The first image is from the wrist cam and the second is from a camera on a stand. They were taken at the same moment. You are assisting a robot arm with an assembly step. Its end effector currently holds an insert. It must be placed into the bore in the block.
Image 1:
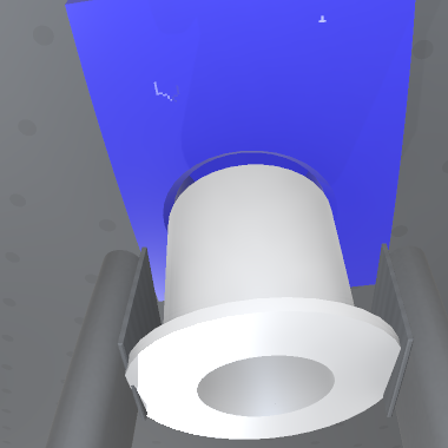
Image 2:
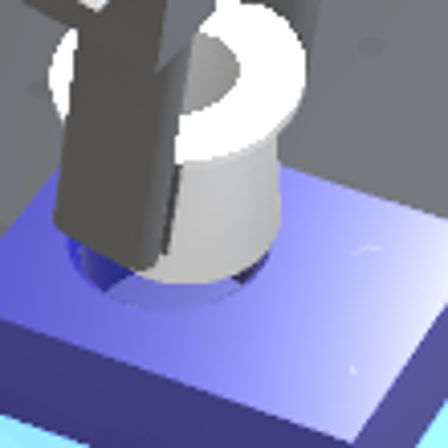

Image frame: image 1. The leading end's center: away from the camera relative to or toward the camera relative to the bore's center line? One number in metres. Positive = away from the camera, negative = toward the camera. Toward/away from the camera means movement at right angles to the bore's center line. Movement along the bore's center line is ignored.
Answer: -0.004

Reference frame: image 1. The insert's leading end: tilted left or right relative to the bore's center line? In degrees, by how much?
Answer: Left, 2 deg

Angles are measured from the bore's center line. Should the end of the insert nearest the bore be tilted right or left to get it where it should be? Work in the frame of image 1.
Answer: right
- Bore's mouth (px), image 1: (250, 219)
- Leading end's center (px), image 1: (250, 227)
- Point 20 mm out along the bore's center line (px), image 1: (253, 302)
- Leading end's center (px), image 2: (190, 218)
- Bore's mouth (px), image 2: (170, 238)
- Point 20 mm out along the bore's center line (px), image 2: (164, 147)
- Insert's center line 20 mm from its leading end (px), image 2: (183, 130)
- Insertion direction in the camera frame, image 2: [0.00, 0.66, 0.75]
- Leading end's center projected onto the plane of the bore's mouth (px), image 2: (192, 246)
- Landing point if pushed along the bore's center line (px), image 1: (249, 203)
